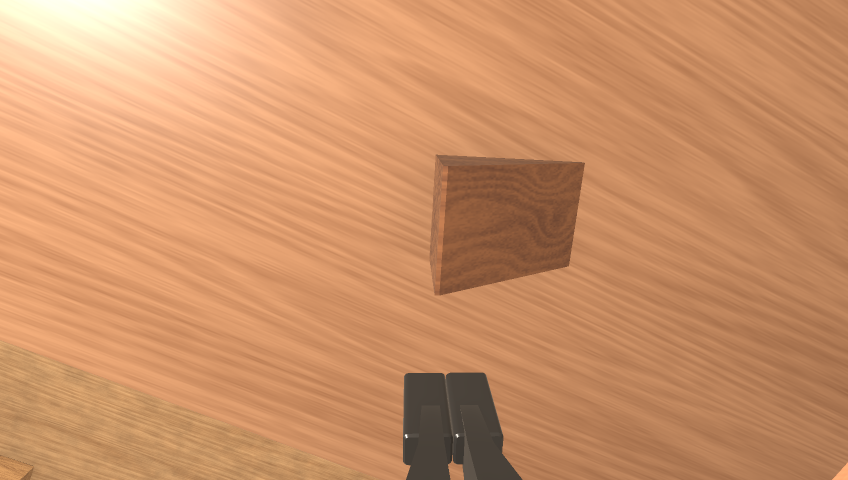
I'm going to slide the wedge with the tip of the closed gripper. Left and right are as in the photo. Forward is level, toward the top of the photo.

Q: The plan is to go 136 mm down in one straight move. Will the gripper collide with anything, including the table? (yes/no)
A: yes
